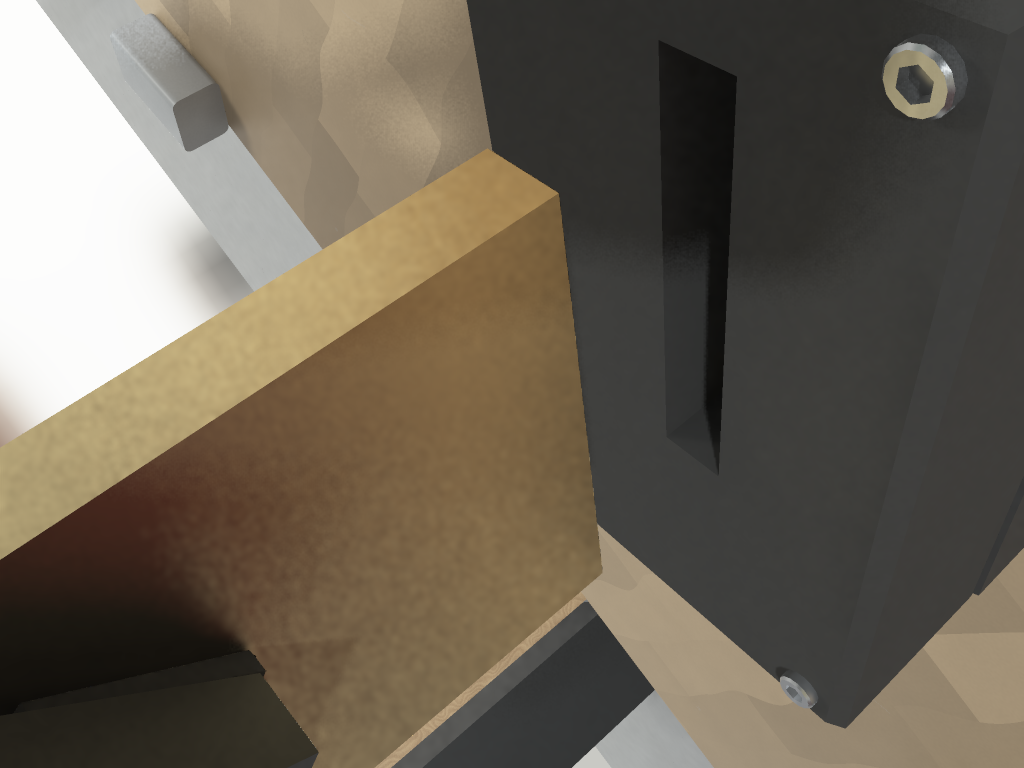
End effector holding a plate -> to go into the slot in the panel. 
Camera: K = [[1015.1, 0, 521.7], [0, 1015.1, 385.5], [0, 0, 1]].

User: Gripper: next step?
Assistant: It's lined up and straight, so slide it straight in.
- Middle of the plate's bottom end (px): [557, 399]
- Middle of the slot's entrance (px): [693, 296]
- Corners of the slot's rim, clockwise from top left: [658, 39], [737, 76], [718, 476], [666, 436]
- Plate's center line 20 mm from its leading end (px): [355, 551]
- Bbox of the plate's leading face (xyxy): [489, 146, 604, 571]
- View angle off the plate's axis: 68°
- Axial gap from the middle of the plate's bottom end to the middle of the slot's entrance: 15.8 mm
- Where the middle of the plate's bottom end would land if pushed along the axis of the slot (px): [693, 296]
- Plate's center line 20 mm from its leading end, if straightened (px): [355, 551]
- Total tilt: 0°
